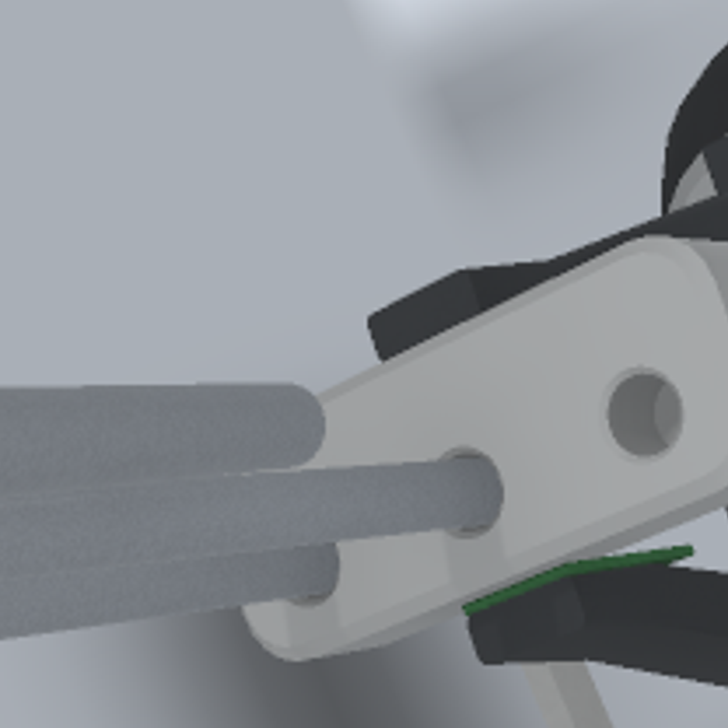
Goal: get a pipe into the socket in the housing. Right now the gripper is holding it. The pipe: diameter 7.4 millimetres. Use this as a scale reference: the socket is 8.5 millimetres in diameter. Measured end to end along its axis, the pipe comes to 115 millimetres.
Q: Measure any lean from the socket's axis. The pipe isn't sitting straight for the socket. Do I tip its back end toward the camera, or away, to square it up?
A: Away

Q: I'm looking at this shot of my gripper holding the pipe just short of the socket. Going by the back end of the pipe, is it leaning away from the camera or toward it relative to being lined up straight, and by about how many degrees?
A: Toward the camera, 15°

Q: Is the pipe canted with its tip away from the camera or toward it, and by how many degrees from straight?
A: Tip away from the camera, 15°

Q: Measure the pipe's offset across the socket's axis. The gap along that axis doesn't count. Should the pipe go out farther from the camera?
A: No

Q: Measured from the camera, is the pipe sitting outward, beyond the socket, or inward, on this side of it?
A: Outward

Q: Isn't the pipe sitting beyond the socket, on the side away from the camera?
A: Yes
